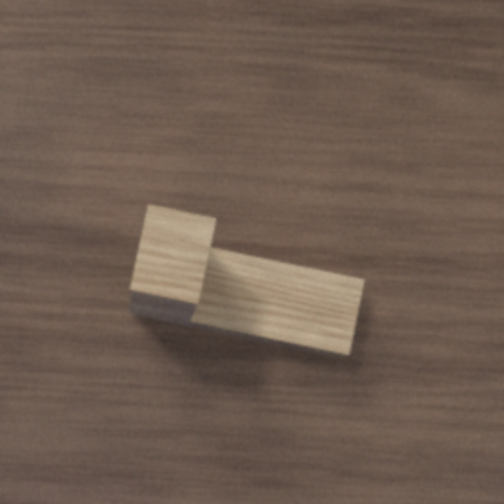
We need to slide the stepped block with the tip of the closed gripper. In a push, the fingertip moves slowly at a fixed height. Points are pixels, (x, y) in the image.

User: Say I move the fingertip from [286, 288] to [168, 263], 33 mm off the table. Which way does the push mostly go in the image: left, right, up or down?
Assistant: left

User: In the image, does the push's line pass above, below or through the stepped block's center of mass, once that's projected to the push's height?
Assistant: Through it

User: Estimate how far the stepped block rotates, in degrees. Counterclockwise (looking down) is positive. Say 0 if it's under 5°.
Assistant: 0
